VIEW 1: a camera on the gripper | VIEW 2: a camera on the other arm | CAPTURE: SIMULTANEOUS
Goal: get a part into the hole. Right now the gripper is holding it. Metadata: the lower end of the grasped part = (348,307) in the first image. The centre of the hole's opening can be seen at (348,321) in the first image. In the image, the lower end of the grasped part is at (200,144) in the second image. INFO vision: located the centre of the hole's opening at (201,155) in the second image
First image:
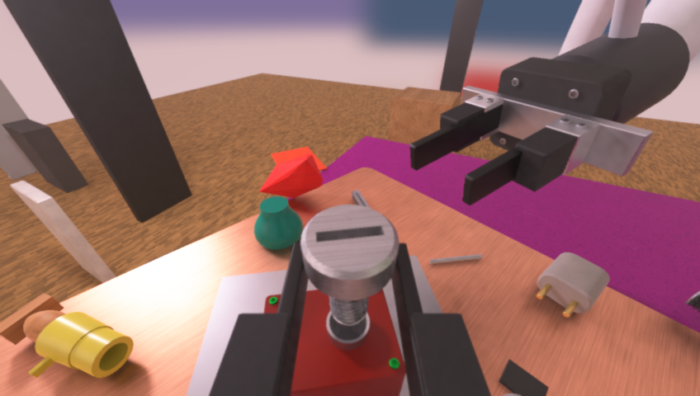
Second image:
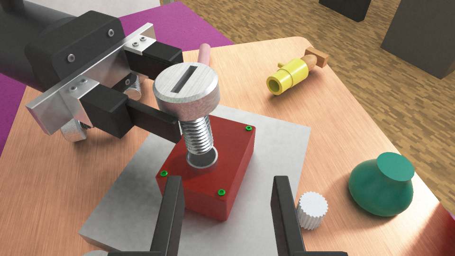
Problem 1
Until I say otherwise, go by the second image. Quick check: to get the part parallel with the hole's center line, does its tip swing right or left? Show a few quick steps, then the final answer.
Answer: Tip at (200,144)
50 mm back along its center line: (187,89)
If it were straight, that would be at (193,91)
The difference has a component of 6.3 px left
At about 1.71 px/mm, that's 6.3 / 1.71 = 3.7 mm
Its top leans asin(3.7 / 50) = 4° that way, so its tip points right
=> Left
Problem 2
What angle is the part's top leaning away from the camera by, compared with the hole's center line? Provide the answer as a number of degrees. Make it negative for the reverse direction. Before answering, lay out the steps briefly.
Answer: Tip at (200,144)
50 mm back along its center line: (187,89)
If it were straight, that would be at (193,91)
The difference has a component of 2.4 px away from the camera
At about 1.1 px/mm, that's 2.4 / 1.1 = 2.2 mm
Its top leans asin(2.2 / 50) = 3° that way, so its tip points towards the camera
=> 3
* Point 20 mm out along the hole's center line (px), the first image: (347,299)
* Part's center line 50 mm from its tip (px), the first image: (349,246)
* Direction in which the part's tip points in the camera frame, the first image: [-0.01, 0.76, 0.65]
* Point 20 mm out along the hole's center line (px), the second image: (199,138)
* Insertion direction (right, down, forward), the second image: [0.00, 0.67, 0.74]
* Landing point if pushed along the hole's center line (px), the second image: (201,155)
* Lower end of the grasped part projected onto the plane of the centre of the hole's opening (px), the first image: (349,321)
